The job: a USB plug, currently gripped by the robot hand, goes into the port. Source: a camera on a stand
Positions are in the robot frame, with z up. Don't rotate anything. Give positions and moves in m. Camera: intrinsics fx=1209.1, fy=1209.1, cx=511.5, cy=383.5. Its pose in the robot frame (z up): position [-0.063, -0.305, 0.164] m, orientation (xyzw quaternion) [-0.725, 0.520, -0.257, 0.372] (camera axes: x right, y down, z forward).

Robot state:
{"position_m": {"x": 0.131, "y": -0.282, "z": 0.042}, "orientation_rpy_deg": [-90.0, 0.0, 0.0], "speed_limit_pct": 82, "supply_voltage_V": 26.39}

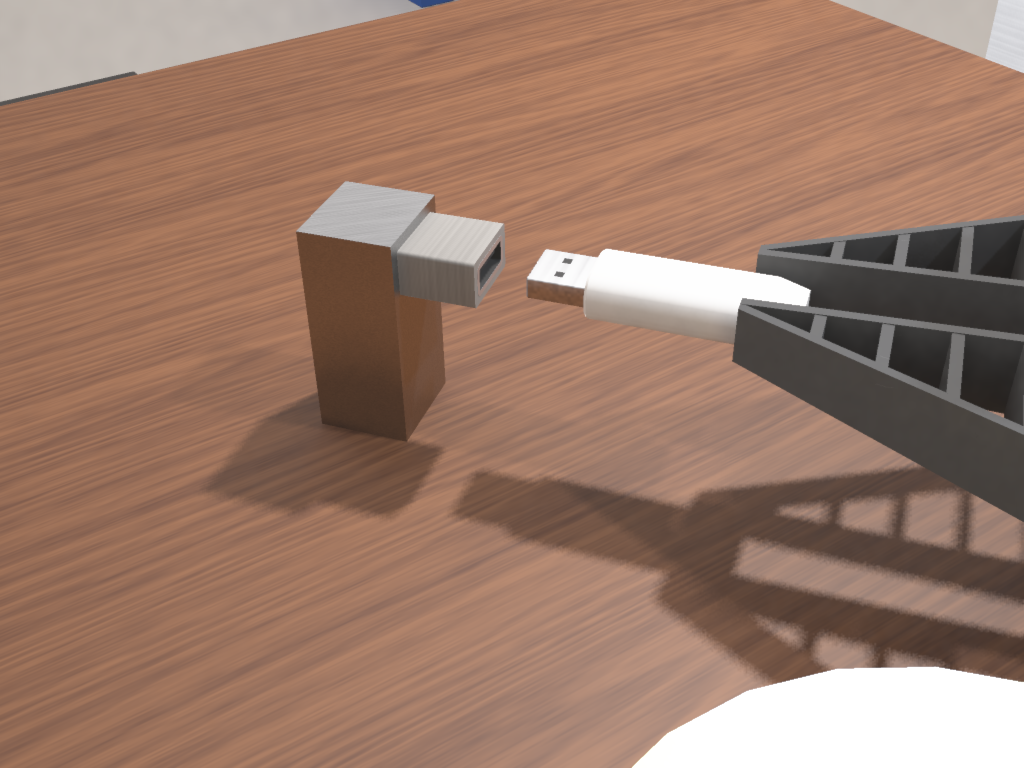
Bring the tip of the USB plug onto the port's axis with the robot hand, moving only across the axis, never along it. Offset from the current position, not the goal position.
{"x": 0.000, "y": 0.000, "z": 0.000}
